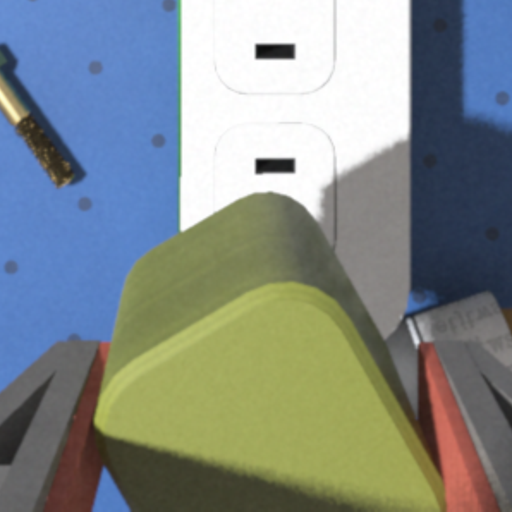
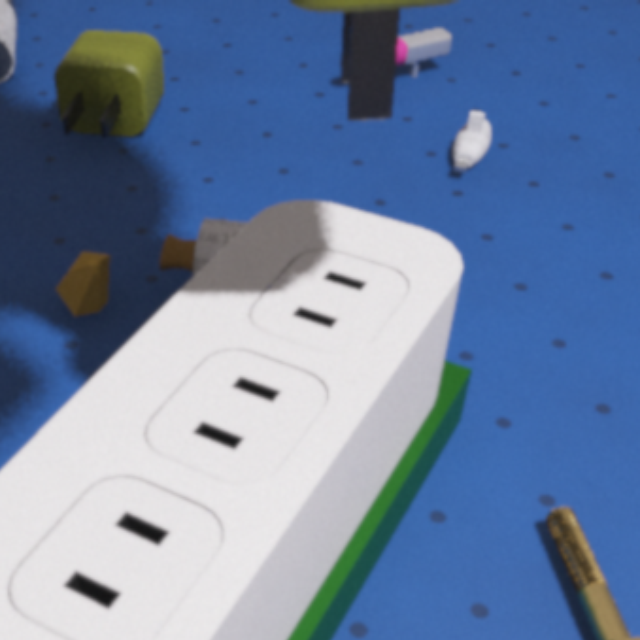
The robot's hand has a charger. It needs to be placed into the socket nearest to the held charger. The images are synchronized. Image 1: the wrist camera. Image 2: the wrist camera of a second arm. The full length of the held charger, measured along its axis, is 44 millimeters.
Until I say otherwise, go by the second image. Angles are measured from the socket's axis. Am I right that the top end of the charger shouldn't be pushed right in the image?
No
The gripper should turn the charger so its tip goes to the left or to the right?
So the tip goes to the left.
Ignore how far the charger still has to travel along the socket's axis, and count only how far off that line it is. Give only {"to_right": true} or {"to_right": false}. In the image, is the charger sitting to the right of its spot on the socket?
{"to_right": true}
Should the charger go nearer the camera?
No
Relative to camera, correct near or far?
Far
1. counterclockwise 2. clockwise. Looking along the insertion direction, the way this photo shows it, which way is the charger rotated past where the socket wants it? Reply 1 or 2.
1
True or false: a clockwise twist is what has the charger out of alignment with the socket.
False
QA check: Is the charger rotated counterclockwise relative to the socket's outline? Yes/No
Yes
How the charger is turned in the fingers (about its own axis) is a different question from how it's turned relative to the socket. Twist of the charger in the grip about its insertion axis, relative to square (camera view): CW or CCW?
CCW
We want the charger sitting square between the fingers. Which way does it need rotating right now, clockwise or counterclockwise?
It needs rotating clockwise, by 29°.
